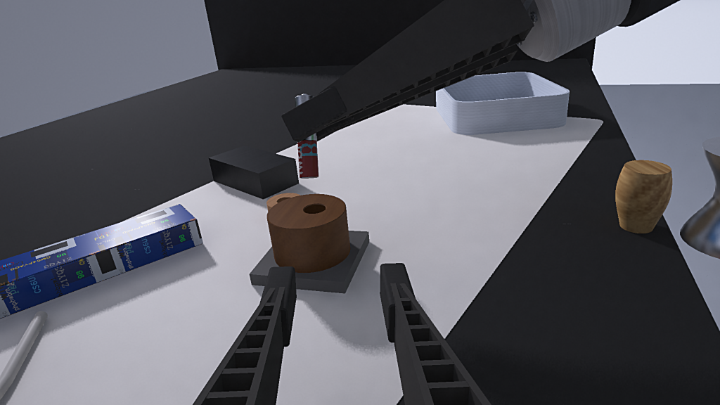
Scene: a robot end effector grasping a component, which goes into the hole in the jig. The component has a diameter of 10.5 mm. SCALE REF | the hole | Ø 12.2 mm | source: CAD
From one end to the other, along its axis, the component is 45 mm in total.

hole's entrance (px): (314, 208)
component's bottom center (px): (309, 177)
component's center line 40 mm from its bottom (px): (305, 104)
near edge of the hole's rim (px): (315, 213)
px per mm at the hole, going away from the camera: 0.8
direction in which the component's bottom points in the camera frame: [0.06, 1.00, 0.00]
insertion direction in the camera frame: [0.08, 0.90, 0.42]
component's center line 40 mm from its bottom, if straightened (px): (299, 104)
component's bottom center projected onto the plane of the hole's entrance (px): (313, 206)

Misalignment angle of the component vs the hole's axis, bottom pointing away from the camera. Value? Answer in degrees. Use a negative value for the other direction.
-24.6

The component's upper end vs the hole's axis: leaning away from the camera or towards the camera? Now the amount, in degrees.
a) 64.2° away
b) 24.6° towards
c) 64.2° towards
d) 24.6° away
d

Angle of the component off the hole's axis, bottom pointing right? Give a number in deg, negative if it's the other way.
-4.5

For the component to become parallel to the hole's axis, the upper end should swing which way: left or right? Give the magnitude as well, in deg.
left, 4.5°

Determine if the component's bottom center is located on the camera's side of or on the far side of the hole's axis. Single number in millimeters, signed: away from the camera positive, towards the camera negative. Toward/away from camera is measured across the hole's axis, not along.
3.3

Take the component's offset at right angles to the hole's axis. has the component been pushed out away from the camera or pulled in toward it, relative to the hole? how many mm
pushed out away from the camera, 3.3 mm
